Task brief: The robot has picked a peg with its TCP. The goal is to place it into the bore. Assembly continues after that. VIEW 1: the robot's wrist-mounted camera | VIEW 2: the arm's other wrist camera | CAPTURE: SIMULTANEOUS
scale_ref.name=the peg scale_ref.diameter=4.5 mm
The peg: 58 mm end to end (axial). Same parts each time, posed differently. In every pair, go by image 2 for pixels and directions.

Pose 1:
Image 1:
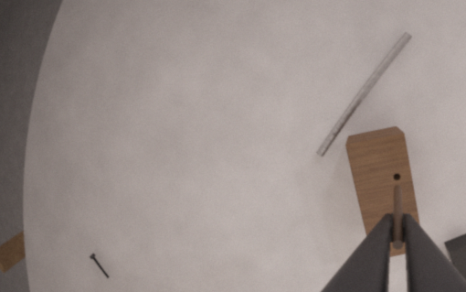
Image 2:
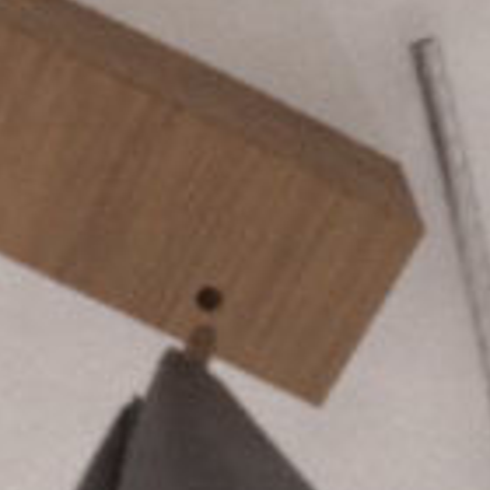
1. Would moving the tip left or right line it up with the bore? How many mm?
0.1 mm left

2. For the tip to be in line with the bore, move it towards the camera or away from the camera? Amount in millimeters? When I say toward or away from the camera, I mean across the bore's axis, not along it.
2.1 mm away

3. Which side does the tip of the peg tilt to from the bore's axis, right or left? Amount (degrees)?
3 degrees right

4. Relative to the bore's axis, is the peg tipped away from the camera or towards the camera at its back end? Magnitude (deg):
9 degrees towards
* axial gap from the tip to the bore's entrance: 22.3 mm

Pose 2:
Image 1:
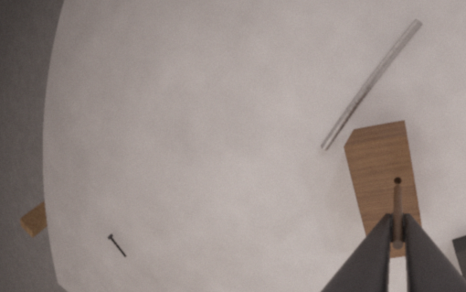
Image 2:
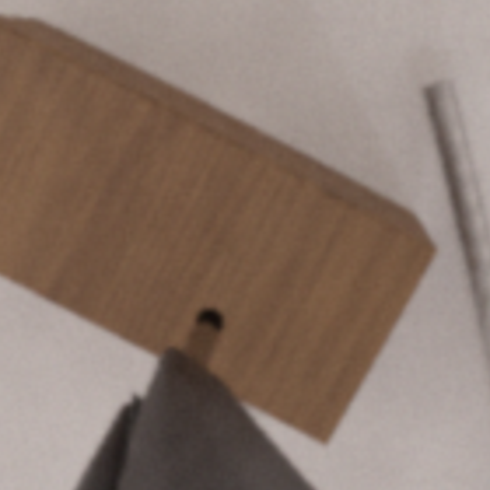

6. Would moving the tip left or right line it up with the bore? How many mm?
0.0 mm

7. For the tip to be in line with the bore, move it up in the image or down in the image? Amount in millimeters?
0.0 mm

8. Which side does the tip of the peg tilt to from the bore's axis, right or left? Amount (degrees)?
0 degrees

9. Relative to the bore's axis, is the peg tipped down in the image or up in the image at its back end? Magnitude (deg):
0 degrees
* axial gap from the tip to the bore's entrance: 11.5 mm

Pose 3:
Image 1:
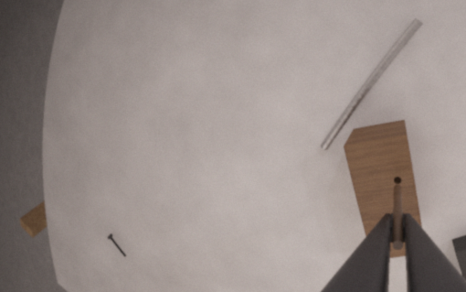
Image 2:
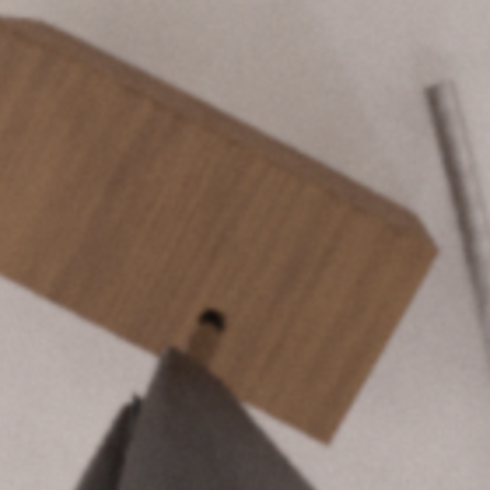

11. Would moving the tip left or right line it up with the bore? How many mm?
0.0 mm

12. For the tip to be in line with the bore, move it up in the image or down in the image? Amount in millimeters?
0.0 mm

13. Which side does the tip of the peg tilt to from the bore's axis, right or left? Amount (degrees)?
0 degrees

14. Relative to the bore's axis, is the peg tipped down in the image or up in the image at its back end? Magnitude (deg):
0 degrees
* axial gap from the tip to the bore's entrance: 11.4 mm
